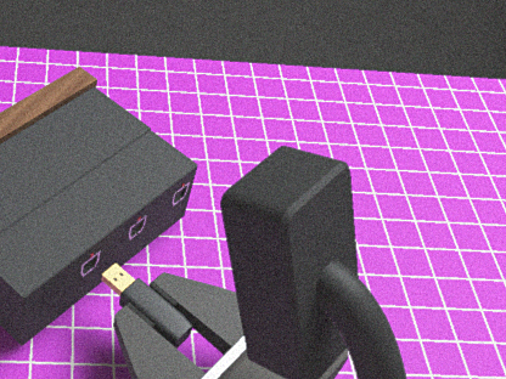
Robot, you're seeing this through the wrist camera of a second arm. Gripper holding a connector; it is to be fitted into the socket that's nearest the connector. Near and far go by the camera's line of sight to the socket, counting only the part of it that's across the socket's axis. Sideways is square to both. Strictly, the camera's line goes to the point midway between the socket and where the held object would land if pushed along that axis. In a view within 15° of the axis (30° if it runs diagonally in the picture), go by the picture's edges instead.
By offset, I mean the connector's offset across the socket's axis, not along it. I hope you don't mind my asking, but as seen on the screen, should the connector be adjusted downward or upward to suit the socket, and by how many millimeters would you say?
Downward, 2 mm
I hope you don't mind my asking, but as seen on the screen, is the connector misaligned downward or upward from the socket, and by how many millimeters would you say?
Upward, 2 mm
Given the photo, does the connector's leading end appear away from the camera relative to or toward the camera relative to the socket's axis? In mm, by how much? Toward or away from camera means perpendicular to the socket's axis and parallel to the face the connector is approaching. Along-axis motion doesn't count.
1 mm away
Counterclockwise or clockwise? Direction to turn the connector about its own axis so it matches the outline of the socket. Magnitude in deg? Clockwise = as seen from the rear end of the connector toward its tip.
Unclear from this view: somewhere between 18° clockwise and 12° counterclockwise. I'd look again from closer, or from another side.
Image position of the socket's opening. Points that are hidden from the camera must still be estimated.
(90, 265)
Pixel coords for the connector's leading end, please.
(108, 273)
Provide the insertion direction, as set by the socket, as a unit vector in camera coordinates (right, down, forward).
[-0.71, -0.56, 0.41]
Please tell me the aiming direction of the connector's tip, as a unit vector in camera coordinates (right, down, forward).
[-0.71, -0.56, 0.41]
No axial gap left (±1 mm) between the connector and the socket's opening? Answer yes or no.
no
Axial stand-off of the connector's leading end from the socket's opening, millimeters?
8 mm
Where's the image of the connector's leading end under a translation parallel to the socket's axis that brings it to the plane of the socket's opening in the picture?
(94, 261)
